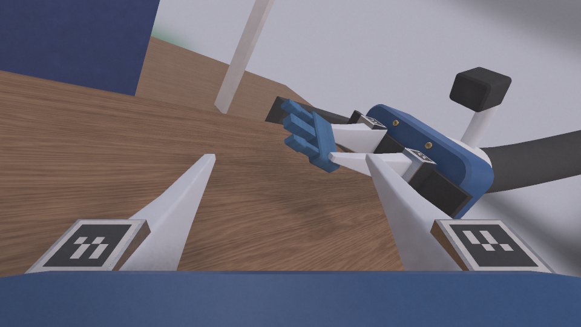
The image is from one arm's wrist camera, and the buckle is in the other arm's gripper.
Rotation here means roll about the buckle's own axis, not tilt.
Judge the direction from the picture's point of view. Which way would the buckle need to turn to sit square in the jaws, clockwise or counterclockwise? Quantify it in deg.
counterclockwise, 26°

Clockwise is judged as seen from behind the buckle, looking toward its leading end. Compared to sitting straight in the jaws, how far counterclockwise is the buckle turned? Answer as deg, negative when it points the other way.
+26

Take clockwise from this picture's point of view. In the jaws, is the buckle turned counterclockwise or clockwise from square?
clockwise

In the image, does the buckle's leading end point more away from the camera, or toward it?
toward
